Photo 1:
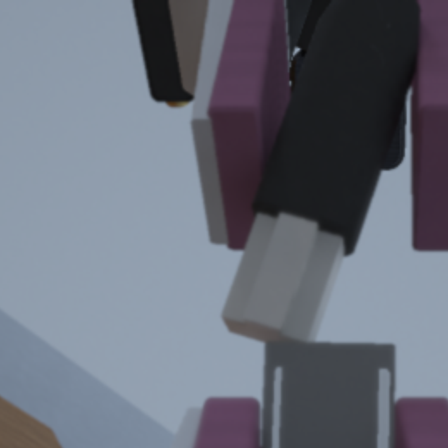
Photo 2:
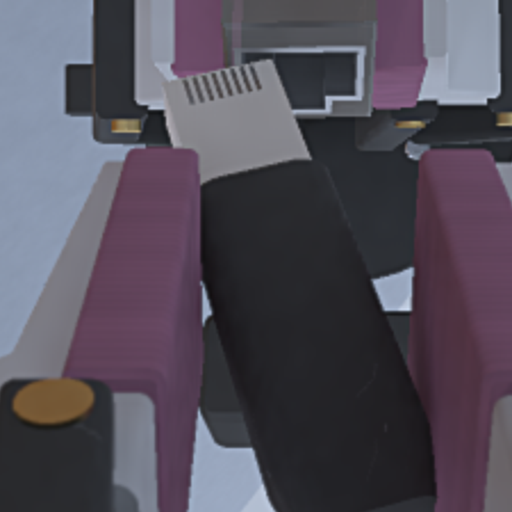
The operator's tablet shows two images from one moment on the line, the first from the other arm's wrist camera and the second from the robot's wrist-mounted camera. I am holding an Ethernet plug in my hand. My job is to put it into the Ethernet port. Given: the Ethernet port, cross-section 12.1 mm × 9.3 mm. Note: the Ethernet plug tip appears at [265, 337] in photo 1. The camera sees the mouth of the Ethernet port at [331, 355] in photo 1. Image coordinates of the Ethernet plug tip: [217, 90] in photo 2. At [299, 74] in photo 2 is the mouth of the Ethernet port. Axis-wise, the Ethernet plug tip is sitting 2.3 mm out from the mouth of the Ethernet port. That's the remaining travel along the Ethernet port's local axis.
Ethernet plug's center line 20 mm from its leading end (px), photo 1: [314, 199]
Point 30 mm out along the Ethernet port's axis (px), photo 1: [337, 137]
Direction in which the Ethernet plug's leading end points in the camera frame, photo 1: [-0.32, 0.93, -0.16]
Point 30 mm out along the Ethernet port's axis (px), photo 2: [302, 325]
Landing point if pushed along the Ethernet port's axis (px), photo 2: [218, 73]
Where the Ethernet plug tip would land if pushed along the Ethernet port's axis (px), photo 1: [265, 355]

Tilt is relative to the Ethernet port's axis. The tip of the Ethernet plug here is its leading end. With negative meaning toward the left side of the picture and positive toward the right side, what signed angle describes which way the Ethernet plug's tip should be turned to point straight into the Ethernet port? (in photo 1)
+16.6°

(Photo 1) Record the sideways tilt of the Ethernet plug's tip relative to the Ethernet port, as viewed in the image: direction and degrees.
Left, 16.6°

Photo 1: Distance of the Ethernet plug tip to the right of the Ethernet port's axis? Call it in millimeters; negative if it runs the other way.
-8.5

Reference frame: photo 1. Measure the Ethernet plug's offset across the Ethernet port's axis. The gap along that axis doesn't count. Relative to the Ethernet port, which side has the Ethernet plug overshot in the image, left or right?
Left

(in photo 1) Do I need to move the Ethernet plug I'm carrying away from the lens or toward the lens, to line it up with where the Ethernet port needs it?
I need to move it toward the lens.

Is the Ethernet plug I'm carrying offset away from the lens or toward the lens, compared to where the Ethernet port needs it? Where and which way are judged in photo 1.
It's offset away from the lens.

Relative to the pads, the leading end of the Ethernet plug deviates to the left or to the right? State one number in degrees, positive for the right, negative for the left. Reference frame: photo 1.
-16.5
